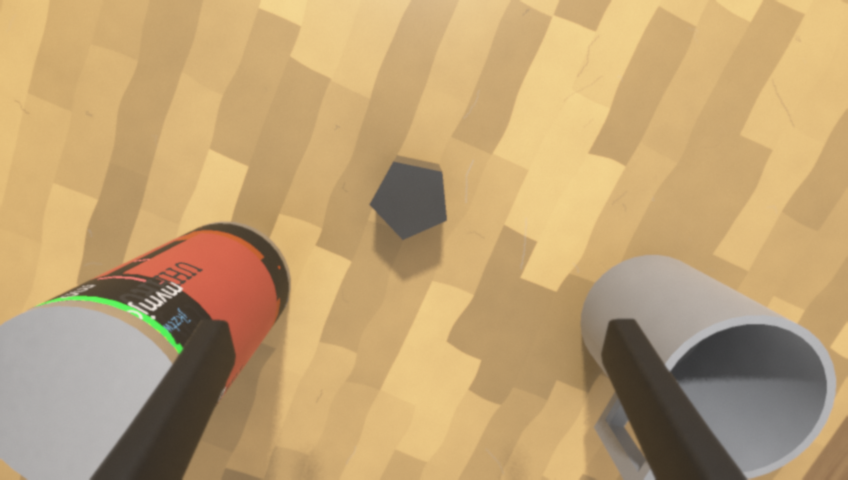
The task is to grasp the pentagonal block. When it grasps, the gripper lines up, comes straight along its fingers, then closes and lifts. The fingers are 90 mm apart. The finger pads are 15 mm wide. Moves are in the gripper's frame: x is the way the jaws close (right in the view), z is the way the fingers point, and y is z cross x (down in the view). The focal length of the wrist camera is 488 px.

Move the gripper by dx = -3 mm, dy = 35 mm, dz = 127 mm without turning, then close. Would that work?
No.

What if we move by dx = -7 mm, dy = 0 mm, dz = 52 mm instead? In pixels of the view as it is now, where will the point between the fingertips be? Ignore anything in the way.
[396, 236]

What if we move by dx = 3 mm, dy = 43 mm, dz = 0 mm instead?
[430, 456]
